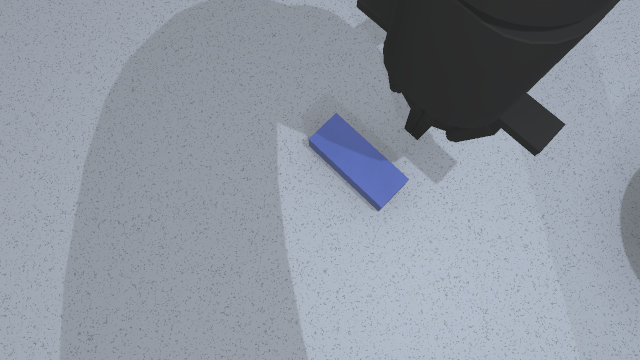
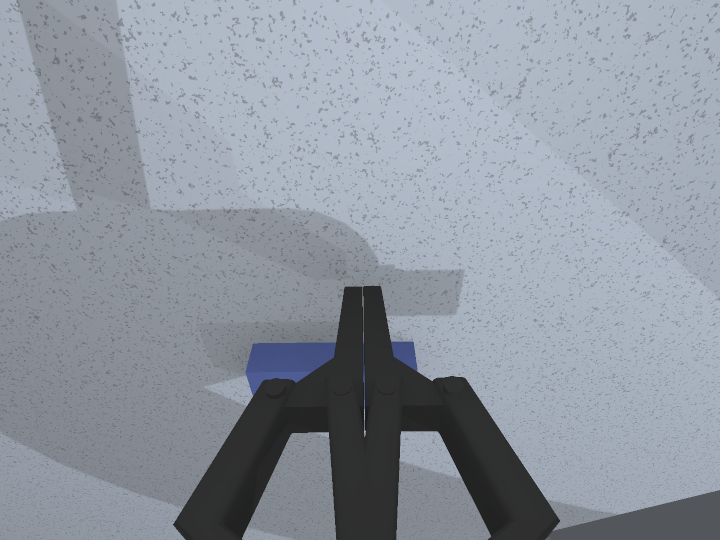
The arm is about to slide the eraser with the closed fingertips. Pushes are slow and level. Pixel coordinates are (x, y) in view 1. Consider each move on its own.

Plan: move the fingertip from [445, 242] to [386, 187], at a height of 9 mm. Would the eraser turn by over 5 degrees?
No.

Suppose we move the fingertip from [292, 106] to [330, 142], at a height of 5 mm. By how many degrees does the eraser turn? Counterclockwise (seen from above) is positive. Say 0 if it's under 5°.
0

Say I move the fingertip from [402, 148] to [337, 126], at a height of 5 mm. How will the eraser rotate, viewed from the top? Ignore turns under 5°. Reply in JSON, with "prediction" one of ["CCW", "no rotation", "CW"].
{"prediction": "CCW"}
